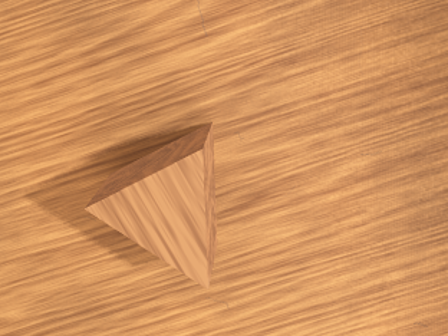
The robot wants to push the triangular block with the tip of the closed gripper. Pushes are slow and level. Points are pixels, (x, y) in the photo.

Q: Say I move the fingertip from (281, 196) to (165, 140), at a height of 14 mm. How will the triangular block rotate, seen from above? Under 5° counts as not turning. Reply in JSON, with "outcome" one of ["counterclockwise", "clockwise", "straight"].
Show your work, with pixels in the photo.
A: In the photo, it goes mostly left.
The center of mass is at (173, 197). Projected to the push's height, it's at (175, 192).
The push's line passes above the center of mass.
Pushing left, above the center of mass, turns it counterclockwise.
Answer: {"outcome": "counterclockwise"}
